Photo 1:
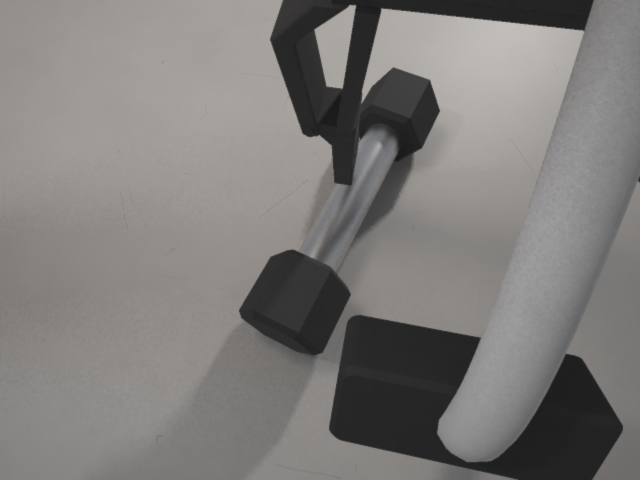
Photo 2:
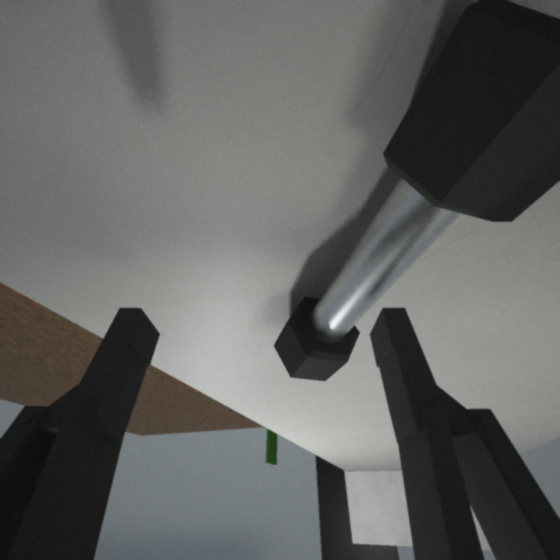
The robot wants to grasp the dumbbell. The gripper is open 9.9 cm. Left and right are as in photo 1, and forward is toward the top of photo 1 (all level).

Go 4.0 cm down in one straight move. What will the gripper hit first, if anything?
The dumbbell
